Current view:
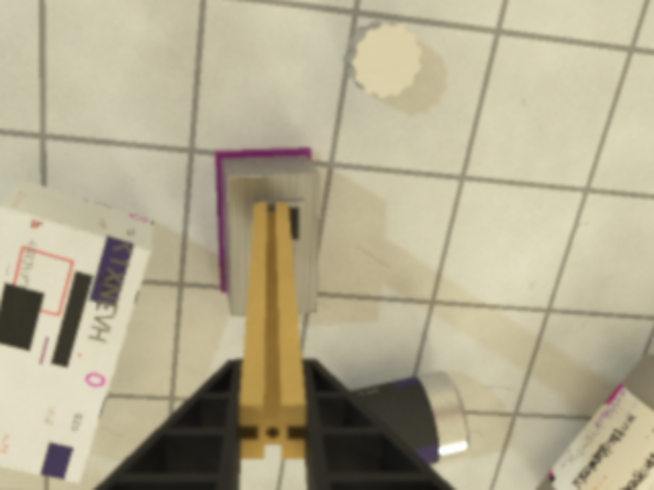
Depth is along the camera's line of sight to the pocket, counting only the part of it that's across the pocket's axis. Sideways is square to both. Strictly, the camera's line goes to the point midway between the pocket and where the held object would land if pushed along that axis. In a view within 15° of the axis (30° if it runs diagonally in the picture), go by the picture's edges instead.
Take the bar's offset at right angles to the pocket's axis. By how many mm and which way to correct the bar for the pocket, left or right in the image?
2.5 mm right

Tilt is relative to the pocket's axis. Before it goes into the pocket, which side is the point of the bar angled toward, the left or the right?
It's angled toward the right.

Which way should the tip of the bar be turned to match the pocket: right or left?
Left

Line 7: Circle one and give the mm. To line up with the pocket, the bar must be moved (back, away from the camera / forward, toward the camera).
Back, away from the camera, 4.1 mm

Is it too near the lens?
Yes

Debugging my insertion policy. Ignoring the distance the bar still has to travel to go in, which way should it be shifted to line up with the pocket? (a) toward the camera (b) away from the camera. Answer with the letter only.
b

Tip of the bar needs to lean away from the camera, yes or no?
No

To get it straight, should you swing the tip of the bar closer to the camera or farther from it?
closer
